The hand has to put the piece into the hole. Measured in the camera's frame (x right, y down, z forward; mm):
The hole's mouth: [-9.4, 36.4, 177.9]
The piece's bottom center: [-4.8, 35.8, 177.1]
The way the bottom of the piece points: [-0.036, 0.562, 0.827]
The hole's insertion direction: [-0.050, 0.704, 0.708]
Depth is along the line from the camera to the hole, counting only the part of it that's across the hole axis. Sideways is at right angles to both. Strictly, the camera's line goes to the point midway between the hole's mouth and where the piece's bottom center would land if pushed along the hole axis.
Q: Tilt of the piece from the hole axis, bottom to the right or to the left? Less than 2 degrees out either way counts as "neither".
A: neither
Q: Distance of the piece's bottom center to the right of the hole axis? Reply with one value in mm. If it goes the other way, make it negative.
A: +4.5
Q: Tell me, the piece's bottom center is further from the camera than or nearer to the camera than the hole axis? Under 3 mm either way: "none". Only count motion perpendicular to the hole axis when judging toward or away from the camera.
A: none
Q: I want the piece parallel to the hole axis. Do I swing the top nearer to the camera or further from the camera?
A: Further
